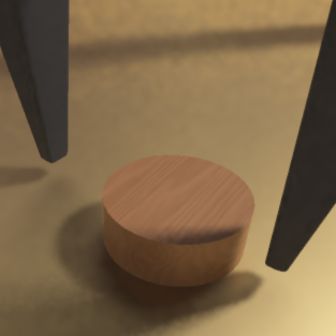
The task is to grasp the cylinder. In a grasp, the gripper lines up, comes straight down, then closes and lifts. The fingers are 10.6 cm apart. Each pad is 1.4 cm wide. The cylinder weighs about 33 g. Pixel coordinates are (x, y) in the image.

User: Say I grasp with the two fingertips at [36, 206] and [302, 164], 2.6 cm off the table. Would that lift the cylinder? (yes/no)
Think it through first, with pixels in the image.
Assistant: Way in: clear.
Between the pads: nothing. They close 0.5 cm short of it.
Answer: no
